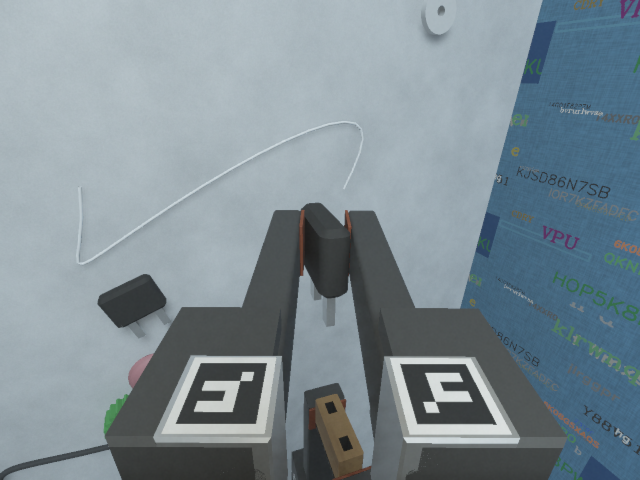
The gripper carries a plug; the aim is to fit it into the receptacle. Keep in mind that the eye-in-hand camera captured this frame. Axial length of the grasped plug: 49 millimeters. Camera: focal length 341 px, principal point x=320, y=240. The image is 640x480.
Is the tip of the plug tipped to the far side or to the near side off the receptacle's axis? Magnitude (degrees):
near side, 2°
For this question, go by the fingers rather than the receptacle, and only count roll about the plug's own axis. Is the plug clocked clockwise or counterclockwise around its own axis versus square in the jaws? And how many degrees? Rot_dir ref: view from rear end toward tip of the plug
counterclockwise, 16°
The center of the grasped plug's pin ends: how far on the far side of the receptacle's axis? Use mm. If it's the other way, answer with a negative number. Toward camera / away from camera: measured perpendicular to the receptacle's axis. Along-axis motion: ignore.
12
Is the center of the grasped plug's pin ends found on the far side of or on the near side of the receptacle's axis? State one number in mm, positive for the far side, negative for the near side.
12
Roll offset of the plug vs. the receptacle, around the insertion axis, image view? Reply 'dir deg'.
cw 3
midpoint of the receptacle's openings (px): x=337, y=424
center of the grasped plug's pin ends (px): x=321, y=309
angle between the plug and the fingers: 92°
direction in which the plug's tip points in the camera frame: [-0.01, 0.92, 0.39]
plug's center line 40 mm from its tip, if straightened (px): x=322, y=234
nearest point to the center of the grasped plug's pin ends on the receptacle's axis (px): x=342, y=326
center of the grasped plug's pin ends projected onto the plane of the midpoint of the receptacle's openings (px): x=320, y=404
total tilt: 2°
